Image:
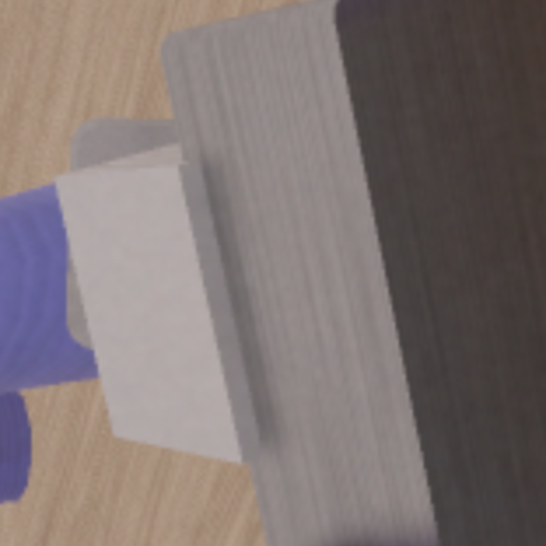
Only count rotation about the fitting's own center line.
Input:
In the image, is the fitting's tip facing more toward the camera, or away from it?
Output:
Away
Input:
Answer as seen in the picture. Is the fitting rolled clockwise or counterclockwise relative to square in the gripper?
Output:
Counterclockwise
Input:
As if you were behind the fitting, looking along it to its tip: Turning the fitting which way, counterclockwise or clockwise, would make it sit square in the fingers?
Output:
Clockwise
